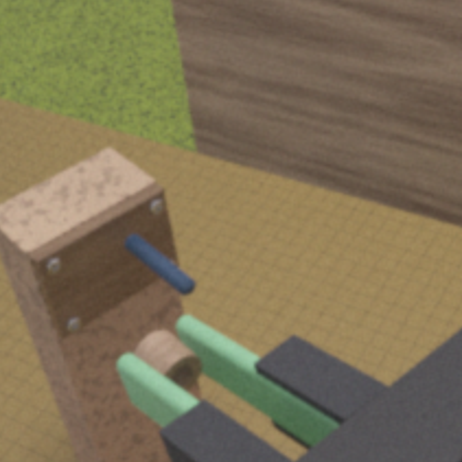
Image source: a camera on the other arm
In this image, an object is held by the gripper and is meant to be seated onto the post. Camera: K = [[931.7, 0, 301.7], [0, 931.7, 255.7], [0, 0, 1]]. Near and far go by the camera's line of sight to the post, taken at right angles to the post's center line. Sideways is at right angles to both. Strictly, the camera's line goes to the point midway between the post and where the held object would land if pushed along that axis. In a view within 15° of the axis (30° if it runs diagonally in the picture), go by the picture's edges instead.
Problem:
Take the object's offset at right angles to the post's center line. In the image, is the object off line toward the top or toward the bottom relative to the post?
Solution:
Toward the bottom
